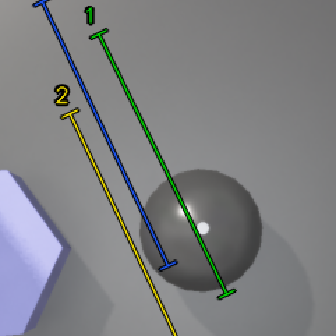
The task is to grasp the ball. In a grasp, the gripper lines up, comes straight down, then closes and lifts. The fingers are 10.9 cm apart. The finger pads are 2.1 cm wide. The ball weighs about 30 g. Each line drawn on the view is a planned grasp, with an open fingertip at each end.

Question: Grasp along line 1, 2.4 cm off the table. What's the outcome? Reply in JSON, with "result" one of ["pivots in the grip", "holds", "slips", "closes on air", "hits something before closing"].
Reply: {"result": "holds"}
